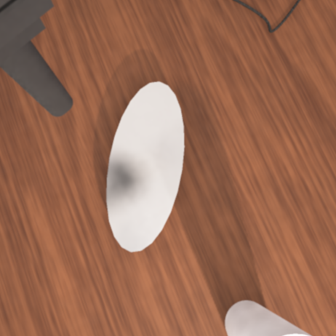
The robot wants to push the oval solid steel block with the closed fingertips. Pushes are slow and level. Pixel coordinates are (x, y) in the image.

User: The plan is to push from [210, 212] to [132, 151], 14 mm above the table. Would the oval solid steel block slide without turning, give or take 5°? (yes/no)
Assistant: yes
